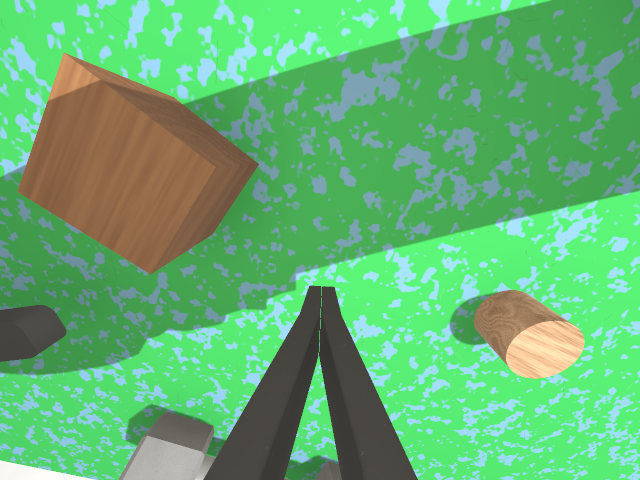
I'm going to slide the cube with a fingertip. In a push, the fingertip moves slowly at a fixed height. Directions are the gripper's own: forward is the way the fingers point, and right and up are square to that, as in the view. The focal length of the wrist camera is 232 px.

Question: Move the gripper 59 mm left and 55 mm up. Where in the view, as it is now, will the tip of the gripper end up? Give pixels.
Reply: (175, 177)

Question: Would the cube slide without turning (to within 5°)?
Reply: No.

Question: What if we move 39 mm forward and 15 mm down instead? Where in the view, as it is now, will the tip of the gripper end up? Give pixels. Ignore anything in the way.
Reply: (321, 289)

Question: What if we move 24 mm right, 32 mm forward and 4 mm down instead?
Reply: (362, 282)

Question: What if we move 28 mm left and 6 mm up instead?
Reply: (261, 292)
